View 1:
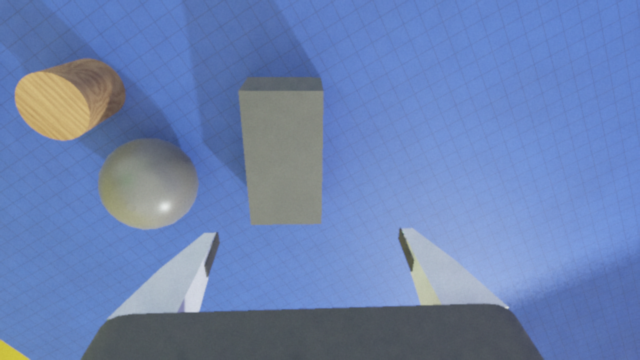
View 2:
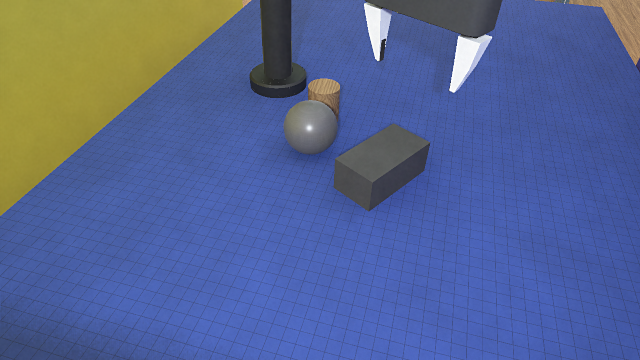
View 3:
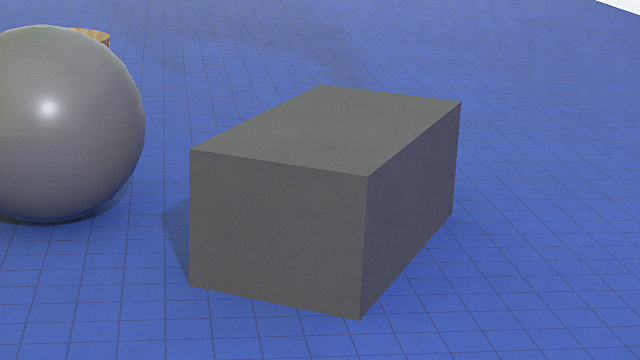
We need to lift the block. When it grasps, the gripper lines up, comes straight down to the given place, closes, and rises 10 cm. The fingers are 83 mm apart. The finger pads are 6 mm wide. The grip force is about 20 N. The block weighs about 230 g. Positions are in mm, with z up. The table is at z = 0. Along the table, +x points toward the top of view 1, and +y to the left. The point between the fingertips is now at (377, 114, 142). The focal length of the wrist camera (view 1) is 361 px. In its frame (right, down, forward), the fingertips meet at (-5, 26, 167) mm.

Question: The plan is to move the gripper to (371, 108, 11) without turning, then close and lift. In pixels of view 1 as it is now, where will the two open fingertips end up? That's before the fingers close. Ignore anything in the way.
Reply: (264, 142) and (368, 141)

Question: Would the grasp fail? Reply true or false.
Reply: true

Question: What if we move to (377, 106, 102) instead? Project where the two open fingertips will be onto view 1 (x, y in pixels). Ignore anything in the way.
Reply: (249, 193) and (396, 190)

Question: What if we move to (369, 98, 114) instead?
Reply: (263, 216) and (415, 213)
